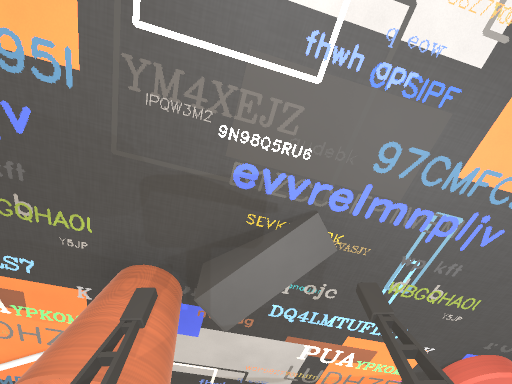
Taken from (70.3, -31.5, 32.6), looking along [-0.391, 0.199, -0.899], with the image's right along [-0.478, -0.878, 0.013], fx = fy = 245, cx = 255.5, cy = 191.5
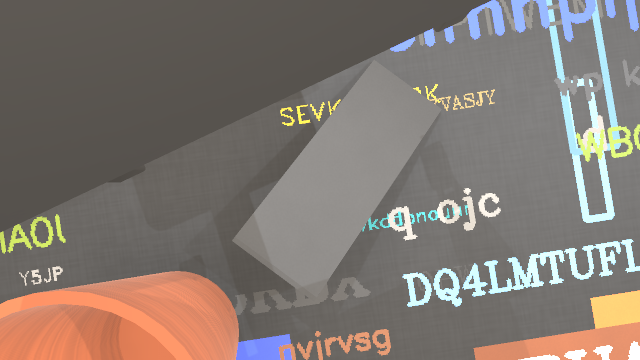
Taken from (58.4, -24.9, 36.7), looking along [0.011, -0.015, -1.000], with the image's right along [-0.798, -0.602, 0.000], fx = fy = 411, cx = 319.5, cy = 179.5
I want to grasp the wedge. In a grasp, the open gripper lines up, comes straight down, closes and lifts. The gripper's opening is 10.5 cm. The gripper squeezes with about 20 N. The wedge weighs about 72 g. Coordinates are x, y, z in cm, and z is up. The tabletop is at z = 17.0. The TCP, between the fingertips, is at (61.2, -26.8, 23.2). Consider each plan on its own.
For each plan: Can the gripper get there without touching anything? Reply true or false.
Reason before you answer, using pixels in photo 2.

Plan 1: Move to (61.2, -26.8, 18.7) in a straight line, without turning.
Path of the gripper's tip: (287, 92) to (295, 116)
Height above the table: 6.2 cm to 1.7 cm
Nothing is in the way.
Answer: true

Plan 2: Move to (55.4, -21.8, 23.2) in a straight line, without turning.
Path of the gripper's tip: (287, 92) to (336, 319)
Height above the table: 6.2 cm to 6.2 cm
After 3.1 cm, a finger hits the cup at (91, 296).
Answer: false
